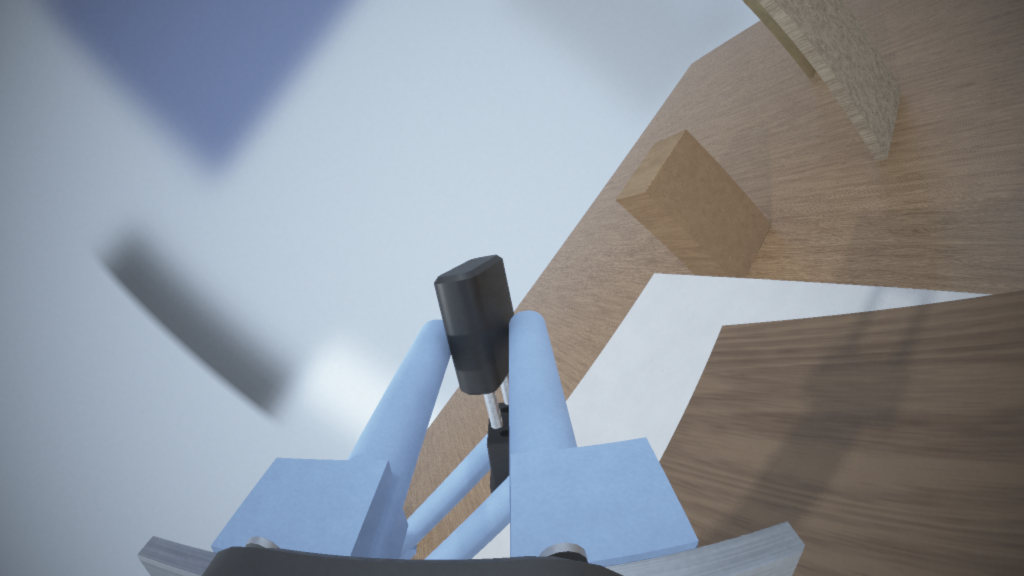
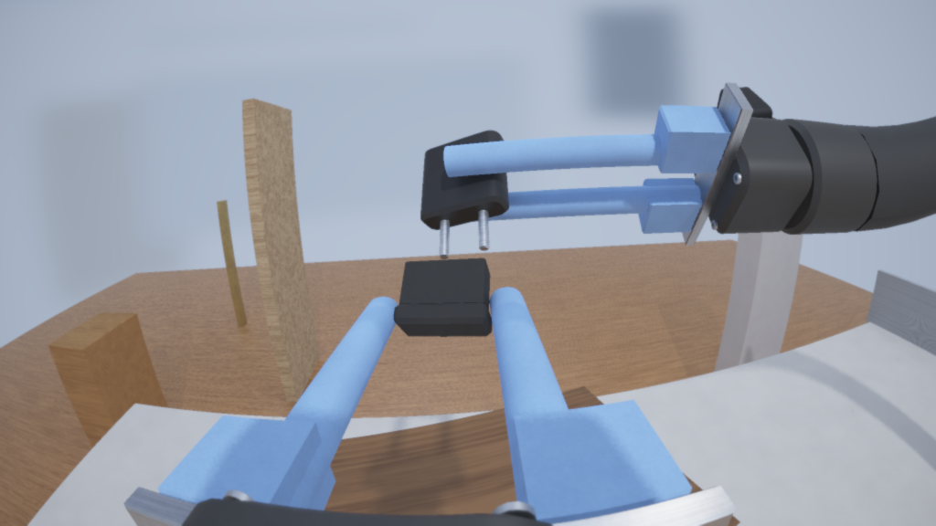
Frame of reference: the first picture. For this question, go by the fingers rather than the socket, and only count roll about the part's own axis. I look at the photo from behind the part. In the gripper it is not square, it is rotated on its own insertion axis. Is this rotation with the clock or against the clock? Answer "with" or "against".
with
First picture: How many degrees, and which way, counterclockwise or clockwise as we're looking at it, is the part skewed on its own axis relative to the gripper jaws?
14 degrees clockwise
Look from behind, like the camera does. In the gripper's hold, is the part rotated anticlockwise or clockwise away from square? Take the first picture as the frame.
It's rotated clockwise by 14 degrees.
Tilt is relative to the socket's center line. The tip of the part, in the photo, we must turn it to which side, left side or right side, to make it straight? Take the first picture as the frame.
left
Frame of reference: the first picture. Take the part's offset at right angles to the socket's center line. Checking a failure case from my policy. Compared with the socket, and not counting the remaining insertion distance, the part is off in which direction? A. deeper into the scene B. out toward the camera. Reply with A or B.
B
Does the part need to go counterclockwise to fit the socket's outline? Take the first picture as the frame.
Yes
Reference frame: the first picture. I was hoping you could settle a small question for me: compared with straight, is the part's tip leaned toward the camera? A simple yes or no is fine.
Yes
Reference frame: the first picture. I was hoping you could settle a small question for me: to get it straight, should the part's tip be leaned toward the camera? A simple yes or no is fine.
No
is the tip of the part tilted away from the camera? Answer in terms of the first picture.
no
